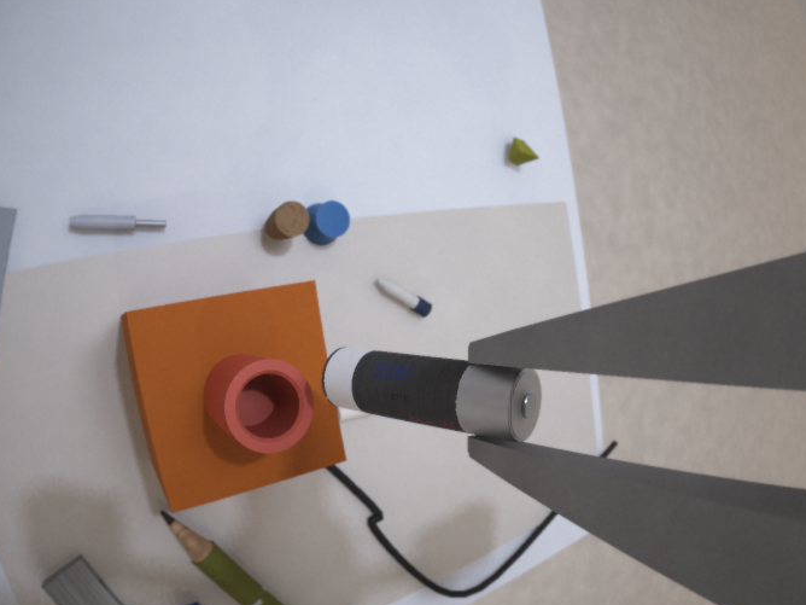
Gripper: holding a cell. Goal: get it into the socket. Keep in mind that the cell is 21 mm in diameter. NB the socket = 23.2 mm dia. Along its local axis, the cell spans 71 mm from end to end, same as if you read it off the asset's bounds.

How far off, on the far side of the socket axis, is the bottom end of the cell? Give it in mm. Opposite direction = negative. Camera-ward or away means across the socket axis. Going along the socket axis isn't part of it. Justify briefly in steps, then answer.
Tip at [342, 377], socket at [270, 406]
Gap along the axis ≈ 11.9 mm
Pushed straight in, it lands at [329, 374]
Its miss has a component of 48.2 px further from the camera
Scale that way ≈ 2.58 px/mm
Offset = 48.2 / 2.58 = 18.7 mm
Answer: 18.7

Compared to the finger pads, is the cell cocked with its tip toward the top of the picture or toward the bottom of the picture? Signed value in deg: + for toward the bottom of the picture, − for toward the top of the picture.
-3

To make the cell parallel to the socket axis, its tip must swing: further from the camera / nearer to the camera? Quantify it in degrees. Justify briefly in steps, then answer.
If it were straight, the cell would be seen about 25° from end-on
It's seen about 46° from end-on
Its tail end leans 46 - 25 = 21° further from the camera, so its tip points nearer to the camera
Answer: further, 21°

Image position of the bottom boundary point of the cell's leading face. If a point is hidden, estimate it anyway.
[335, 406]

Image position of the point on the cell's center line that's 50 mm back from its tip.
[465, 396]

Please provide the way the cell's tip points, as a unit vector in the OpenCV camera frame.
[-0.84, -0.06, 0.55]

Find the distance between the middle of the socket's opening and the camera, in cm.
19.5 cm

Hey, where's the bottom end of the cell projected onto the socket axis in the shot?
[280, 411]
